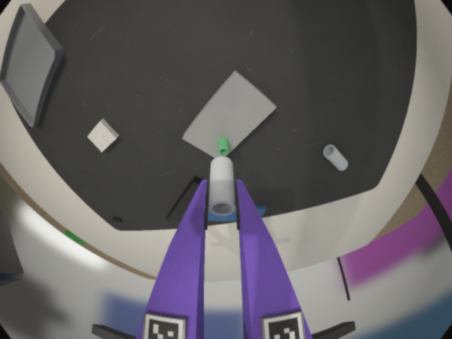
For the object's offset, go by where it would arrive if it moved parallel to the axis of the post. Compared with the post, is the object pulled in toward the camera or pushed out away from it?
Pulled in
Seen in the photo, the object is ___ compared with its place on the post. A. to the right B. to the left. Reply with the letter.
B
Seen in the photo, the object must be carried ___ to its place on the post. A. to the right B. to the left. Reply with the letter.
A
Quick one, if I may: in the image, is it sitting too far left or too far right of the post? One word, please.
left
